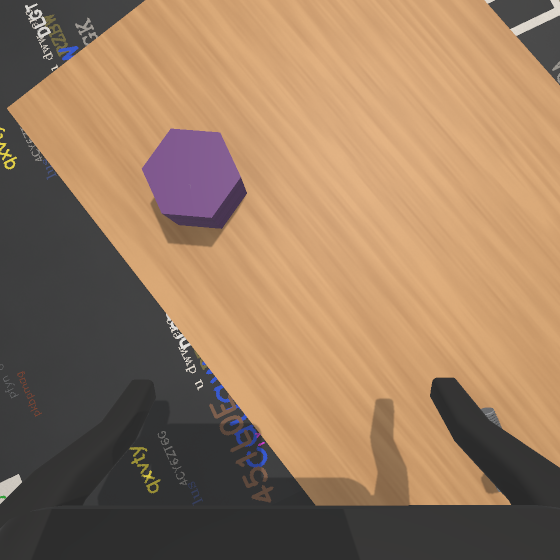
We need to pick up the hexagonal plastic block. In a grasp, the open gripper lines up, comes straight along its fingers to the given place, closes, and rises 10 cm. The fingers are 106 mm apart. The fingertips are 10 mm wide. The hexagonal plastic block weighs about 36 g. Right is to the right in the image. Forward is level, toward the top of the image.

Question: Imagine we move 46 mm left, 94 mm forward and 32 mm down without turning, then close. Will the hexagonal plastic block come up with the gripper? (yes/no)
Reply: yes
